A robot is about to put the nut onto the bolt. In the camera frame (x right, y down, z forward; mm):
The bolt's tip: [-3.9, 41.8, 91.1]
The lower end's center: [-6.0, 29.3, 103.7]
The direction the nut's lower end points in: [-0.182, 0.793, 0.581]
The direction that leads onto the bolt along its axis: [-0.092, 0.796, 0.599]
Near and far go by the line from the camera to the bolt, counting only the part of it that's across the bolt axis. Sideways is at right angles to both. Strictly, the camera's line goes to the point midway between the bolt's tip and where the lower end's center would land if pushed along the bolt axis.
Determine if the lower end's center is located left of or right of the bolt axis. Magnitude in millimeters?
left, 3.3 mm
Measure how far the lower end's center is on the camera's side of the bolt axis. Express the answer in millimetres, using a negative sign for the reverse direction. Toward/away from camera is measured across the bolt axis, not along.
-17.5
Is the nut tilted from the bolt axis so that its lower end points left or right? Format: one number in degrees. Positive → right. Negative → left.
-5
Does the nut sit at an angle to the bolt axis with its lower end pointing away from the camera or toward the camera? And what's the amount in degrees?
toward, 1°
